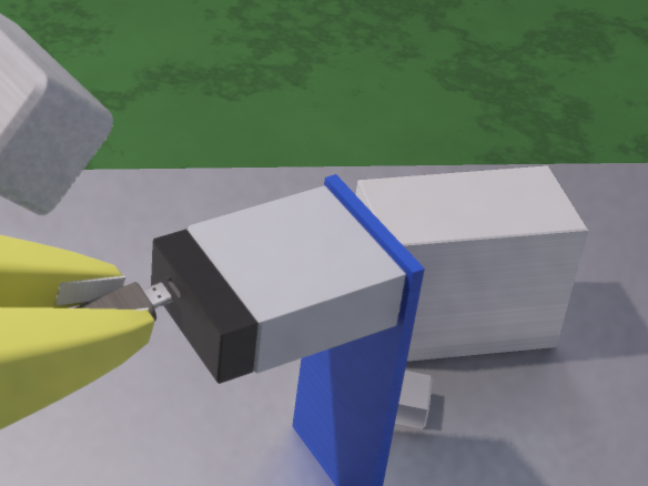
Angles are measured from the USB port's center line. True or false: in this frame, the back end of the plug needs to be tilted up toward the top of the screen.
True
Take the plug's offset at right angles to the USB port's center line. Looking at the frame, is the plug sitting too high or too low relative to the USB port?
Too low
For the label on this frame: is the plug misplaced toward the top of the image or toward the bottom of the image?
Bottom
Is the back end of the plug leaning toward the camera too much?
No
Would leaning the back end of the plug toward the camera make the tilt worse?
No
